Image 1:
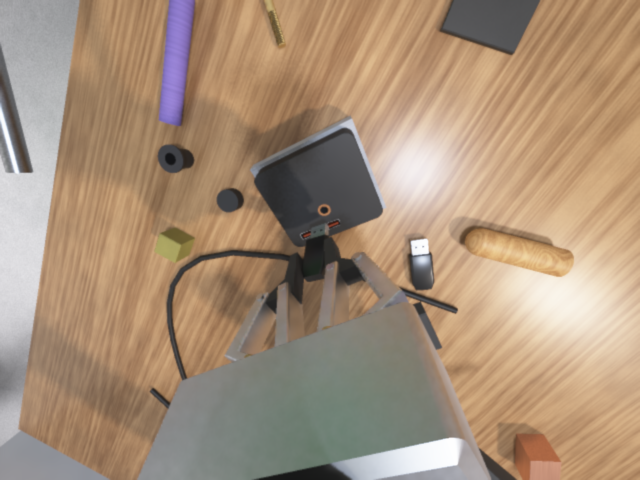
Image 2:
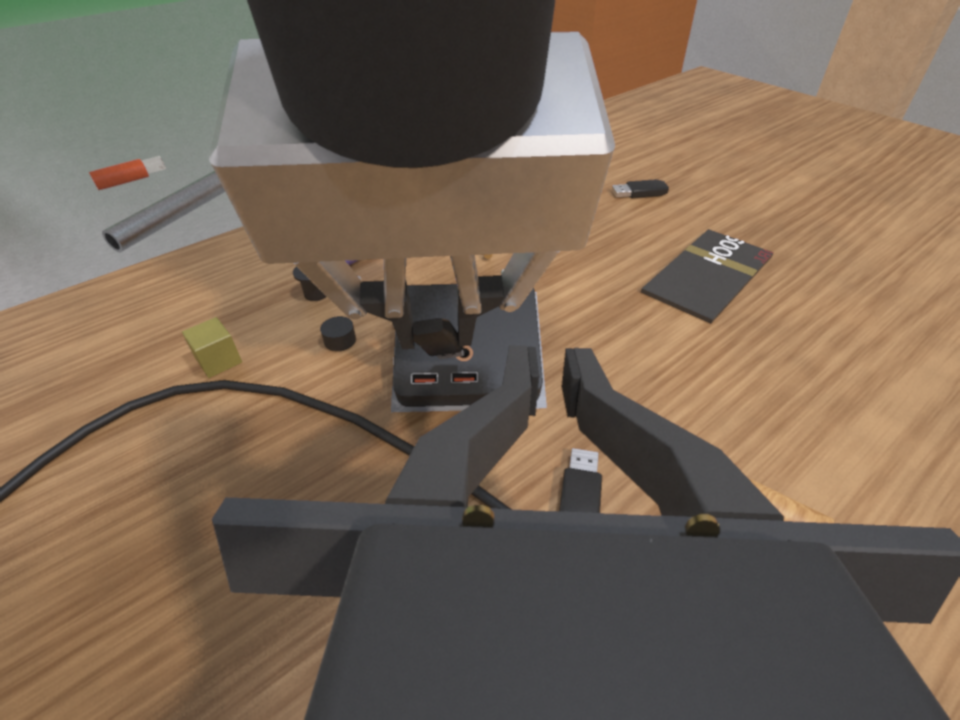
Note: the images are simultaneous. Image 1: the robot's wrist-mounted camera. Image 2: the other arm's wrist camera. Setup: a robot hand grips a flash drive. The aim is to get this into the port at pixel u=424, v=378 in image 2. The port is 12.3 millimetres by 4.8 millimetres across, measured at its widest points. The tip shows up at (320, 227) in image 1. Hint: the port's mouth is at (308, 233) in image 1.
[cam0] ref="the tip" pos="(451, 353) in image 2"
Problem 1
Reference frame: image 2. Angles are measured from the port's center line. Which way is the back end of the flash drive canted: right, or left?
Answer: It's canted left.
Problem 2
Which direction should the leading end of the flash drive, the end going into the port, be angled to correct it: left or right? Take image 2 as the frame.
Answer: left
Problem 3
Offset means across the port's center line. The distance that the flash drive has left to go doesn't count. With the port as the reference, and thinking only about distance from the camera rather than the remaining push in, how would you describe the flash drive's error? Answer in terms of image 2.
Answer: Further from the camera than the target
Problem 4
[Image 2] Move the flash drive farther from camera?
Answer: No
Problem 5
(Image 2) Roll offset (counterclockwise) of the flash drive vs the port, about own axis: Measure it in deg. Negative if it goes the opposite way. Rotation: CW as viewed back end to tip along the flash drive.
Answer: 3
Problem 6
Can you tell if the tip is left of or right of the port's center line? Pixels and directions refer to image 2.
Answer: right
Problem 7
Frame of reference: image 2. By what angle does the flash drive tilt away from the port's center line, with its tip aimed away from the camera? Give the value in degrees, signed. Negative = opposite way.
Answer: 11
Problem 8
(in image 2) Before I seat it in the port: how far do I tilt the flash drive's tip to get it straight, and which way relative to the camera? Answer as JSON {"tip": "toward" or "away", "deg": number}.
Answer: {"tip": "toward", "deg": 11}
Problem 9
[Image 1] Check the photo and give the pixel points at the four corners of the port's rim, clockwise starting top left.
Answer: (300, 234), (314, 228), (317, 233), (303, 239)
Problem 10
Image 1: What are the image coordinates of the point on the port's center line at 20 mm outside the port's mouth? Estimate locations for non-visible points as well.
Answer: (307, 249)
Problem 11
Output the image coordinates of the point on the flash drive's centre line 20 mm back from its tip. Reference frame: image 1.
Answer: (317, 249)
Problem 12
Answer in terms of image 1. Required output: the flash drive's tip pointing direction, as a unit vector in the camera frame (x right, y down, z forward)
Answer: [0.09, -0.76, 0.64]
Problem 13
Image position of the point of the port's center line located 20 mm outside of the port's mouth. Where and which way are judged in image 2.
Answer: (420, 359)
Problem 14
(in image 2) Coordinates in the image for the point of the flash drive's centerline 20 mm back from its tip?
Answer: (440, 341)
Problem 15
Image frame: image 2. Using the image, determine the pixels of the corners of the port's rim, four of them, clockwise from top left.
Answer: (412, 374), (437, 373), (436, 382), (411, 383)
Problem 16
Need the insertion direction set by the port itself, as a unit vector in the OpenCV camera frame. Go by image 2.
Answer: [0.01, 0.46, 0.89]
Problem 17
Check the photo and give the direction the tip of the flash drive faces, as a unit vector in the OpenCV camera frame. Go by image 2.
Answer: [0.18, 0.25, 0.95]
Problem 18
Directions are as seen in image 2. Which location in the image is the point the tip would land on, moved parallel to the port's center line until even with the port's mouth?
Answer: (452, 363)
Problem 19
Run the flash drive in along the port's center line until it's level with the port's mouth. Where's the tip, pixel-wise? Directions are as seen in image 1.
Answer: (320, 219)
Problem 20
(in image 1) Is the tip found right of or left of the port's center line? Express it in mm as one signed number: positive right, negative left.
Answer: 8
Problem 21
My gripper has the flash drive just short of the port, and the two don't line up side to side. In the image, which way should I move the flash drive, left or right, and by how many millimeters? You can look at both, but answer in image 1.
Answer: Left, 8 mm
